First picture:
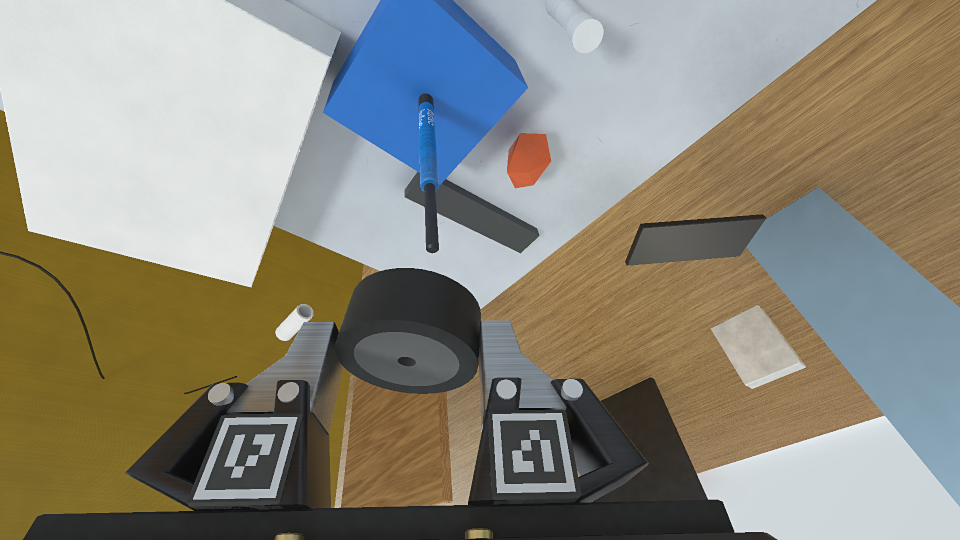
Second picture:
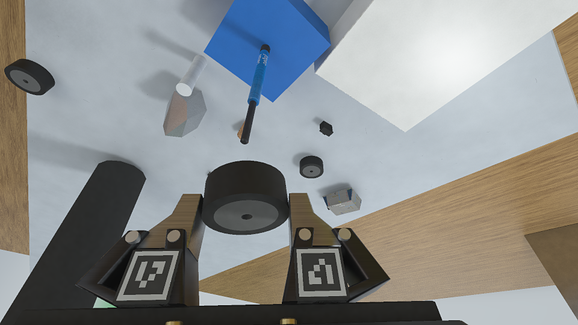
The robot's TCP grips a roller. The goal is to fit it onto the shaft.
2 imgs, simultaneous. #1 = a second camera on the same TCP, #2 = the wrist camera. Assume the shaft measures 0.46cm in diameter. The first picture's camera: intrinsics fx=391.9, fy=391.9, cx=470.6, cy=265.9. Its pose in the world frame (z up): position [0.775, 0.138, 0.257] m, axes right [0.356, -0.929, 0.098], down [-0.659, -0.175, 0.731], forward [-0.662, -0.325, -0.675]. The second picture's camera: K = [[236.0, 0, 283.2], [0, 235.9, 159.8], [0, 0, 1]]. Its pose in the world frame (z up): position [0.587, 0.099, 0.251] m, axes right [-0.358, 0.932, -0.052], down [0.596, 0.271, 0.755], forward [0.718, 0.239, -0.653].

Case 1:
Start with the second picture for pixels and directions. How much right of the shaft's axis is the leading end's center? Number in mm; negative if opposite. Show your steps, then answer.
Leading end at [246, 184], shaft at [244, 142]
Gap along the axis ≈ 26.8 mm
Pushed straight on, it lands at [253, 145]
Its miss has a component of 10.3 px right
Scale that way ≈ 1.81 px/mm
Offset = 10.3 / 1.81 = 5.7 mm
Answer: 5.7
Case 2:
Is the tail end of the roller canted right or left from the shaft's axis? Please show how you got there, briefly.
Leading end at [246, 184]
10 mm back along its center line: [246, 202]
If it were straight, that would be at [243, 202]
The difference has a component of 3.5 px right
At about 2.18 px/mm, that's 3.5 / 2.18 = 1.6 mm
Its tail end leans asin(1.6 / 10) = 9° that way, so its leading end points left
Answer: right
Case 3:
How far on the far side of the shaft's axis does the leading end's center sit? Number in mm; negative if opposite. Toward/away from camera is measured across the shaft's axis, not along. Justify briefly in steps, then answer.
The second picture: leading end at [246, 184], shaft at [244, 142]
The first picture: leading end at [417, 309], shaft at [432, 250]
Let g be the gap along the axis, d the offset away from the second picture's camera, and s the offset to the right in the second picture
s ≈ 5.7 mm
In the second picture it looks 19.8 mm out along the axis: 0.72 g + 0.69 d - 0.02 s = 19.8
In the first picture it looks 17.4 mm out along the axis: 0.7 g - 0.69 d - 0.15 s = 17.4
Solving: g = 26.9 mm, d = 0.8 mm
Answer: 0.8
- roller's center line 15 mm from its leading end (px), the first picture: [408, 354]
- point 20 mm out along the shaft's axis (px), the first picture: [434, 295]
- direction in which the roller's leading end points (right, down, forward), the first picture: [0.06, -0.73, 0.68]
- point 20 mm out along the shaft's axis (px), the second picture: [237, 170]
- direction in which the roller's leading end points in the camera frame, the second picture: [-0.11, -0.76, 0.64]
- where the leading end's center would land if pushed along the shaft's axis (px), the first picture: [416, 246]
